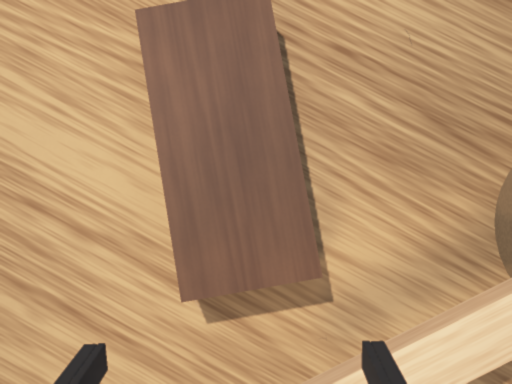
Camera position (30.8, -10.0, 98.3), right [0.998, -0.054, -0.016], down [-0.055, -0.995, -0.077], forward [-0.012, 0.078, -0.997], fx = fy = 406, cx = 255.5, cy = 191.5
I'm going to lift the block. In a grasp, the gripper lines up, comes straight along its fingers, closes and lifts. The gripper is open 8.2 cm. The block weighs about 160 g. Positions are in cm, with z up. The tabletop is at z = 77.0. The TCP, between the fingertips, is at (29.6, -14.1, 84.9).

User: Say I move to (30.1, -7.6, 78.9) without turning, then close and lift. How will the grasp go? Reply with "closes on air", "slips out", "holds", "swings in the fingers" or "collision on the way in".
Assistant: holds

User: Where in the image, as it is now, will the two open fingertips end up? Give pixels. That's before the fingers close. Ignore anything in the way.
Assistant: (162, 176) and (331, 173)

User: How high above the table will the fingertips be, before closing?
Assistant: 1.9 cm
